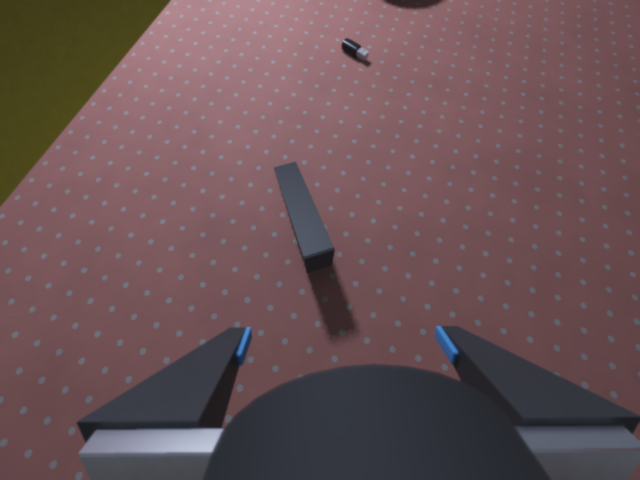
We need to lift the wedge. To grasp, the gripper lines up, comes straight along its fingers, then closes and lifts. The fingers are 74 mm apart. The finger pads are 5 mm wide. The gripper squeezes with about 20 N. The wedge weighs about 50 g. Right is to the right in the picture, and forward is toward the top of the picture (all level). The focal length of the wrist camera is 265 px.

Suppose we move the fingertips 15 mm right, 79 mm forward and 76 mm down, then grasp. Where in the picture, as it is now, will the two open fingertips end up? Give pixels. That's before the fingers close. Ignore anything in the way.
[303, 226] and [398, 225]

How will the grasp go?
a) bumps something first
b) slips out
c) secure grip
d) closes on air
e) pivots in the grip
a
